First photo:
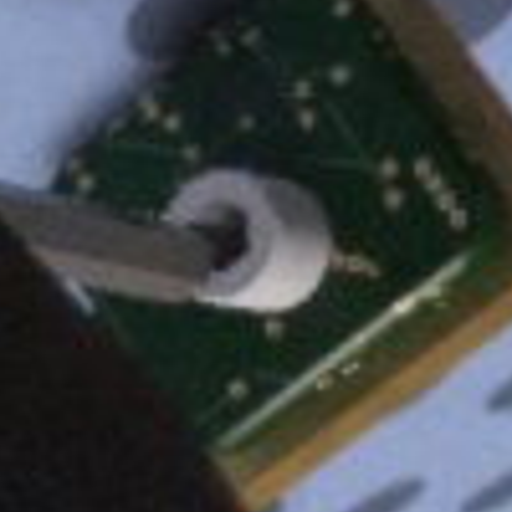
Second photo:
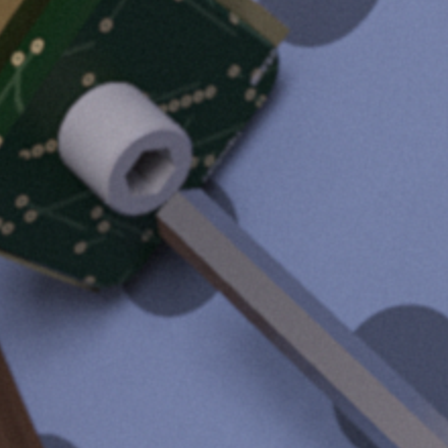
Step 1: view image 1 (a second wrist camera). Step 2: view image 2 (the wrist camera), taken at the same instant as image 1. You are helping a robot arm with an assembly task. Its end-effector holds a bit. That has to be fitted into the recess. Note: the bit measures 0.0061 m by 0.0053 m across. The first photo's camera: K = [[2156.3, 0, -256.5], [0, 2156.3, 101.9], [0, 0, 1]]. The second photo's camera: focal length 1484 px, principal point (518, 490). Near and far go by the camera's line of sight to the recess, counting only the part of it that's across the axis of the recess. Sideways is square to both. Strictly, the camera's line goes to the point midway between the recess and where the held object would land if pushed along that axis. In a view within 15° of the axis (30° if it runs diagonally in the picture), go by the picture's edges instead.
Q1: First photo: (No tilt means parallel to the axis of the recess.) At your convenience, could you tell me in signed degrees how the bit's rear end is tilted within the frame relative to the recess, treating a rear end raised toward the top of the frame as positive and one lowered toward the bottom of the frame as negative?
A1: +2°
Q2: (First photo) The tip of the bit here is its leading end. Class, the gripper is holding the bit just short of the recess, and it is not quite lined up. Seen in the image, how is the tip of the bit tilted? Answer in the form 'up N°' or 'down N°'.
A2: down 2°
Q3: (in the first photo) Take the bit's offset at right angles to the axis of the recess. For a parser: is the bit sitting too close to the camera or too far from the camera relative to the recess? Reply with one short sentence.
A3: It is too close to the camera.
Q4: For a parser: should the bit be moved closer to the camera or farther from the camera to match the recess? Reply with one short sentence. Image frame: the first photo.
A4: It should be moved farther from the camera.
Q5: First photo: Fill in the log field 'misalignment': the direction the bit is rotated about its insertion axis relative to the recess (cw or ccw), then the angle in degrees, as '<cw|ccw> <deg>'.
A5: cw 7
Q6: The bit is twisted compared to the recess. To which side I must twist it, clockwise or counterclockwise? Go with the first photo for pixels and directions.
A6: Counterclockwise
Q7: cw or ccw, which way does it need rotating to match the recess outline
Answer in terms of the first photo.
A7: ccw
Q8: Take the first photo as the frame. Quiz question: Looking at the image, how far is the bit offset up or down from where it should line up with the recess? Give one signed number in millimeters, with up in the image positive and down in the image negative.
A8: -2.8 mm
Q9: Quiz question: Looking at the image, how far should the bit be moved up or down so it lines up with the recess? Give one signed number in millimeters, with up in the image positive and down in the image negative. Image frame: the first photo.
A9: +2.8 mm
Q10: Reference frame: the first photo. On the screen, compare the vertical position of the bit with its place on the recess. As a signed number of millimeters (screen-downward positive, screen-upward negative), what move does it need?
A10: -2.8 mm
